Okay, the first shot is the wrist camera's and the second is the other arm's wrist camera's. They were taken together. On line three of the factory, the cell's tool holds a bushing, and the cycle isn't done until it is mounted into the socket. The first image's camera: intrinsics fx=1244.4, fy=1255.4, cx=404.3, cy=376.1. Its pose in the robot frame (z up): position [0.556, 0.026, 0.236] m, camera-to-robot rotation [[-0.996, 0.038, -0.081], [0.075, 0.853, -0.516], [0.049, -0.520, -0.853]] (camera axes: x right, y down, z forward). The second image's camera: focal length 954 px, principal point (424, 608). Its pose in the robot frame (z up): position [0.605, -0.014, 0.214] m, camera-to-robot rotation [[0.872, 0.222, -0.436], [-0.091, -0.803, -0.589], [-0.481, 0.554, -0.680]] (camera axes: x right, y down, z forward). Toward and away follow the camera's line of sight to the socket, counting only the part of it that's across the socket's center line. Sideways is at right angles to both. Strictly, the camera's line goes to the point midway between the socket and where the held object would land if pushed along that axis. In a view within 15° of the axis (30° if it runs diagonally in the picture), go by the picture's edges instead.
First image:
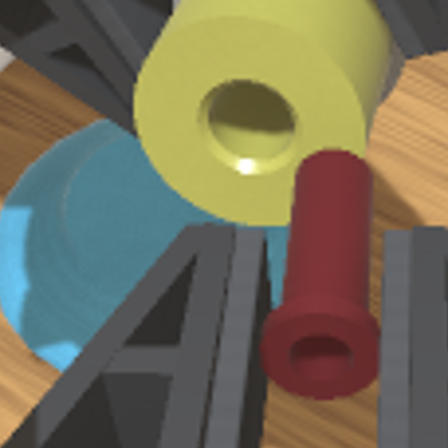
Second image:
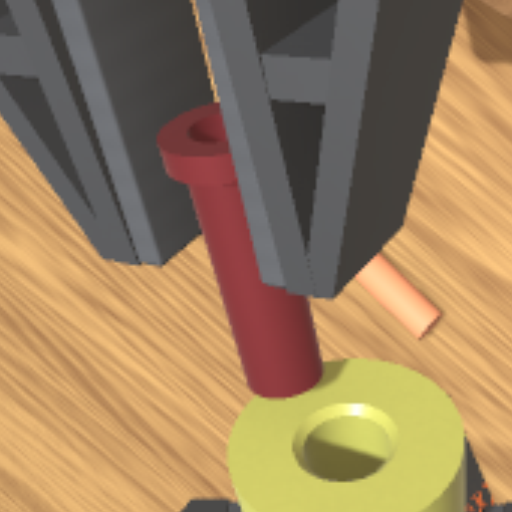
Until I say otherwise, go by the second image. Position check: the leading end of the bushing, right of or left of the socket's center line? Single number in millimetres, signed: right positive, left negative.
-4.1

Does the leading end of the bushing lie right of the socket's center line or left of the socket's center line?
Left
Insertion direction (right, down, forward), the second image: [0.04, 0.55, 0.84]
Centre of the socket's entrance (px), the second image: (345, 441)
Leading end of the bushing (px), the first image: (334, 181)
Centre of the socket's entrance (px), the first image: (249, 127)
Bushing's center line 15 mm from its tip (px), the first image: (325, 299)
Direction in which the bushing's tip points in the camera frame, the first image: [0.01, -0.73, 0.68]
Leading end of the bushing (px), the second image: (285, 374)
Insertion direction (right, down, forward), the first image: [0.12, -0.66, 0.74]
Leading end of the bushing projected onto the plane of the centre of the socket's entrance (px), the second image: (288, 389)
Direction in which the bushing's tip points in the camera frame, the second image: [0.11, 0.65, 0.75]

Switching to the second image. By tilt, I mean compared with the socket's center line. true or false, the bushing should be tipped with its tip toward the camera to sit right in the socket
false

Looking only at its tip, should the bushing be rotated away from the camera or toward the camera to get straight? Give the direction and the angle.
Away from the camera, 8.2°
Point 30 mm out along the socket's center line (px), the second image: (289, 97)
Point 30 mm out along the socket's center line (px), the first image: (157, 348)
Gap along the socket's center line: 1.8 mm
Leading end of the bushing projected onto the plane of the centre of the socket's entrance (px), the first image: (337, 170)

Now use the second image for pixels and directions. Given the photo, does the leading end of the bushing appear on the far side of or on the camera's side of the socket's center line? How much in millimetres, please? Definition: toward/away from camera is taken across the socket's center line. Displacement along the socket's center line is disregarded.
Far side, 7.5 mm

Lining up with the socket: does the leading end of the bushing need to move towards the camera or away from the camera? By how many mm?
Towards, 7.5 mm
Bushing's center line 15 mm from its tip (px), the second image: (243, 213)
